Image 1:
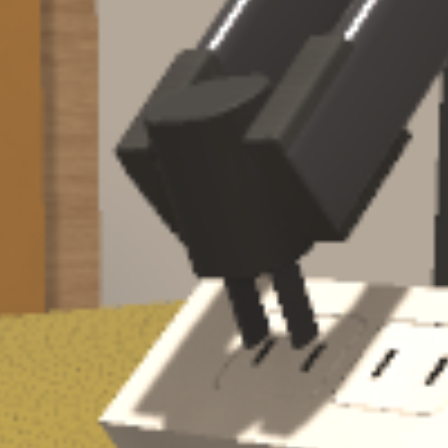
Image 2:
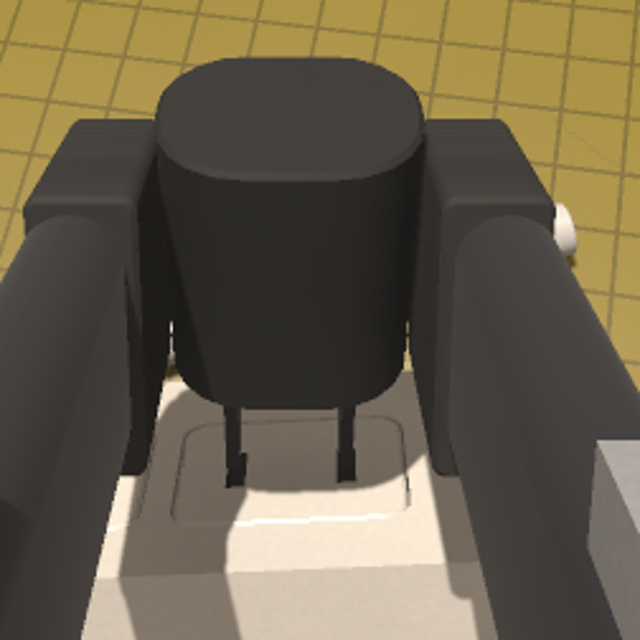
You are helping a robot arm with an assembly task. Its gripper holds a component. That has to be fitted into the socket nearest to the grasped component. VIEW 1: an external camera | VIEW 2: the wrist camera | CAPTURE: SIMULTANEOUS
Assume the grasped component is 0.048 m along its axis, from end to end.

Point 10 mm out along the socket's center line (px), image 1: (265, 316)

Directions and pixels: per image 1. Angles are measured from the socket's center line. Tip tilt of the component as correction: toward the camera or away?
As correction, the tip should be tilted 14° away from the camera.
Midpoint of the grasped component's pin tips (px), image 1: (283, 343)
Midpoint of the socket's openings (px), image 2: (291, 467)
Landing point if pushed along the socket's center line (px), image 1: (289, 353)
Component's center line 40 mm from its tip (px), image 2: (289, 179)
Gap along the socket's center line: 3 mm
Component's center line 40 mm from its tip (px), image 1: (218, 140)
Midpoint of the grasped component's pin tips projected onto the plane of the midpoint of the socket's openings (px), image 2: (291, 468)
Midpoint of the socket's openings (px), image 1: (288, 354)
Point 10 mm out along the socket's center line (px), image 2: (285, 392)
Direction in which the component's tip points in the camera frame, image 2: [0.00, 0.75, 0.66]

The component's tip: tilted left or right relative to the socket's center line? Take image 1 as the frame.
Left
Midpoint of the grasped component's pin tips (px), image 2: (289, 449)
